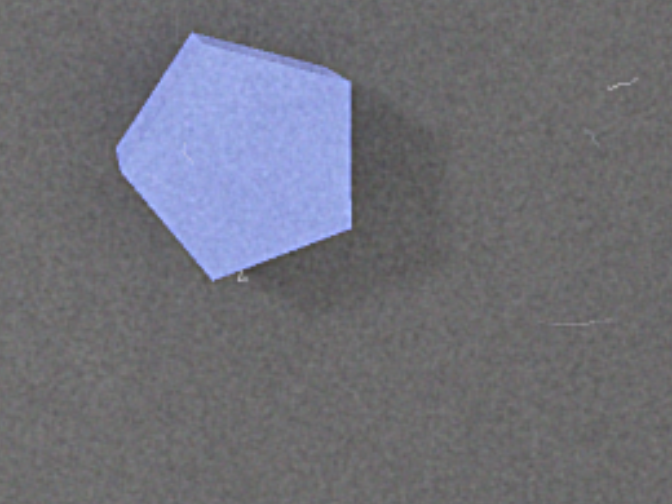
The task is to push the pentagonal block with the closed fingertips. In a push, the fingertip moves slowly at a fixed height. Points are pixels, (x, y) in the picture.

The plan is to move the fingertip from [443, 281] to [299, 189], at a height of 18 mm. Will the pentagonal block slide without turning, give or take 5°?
Yes
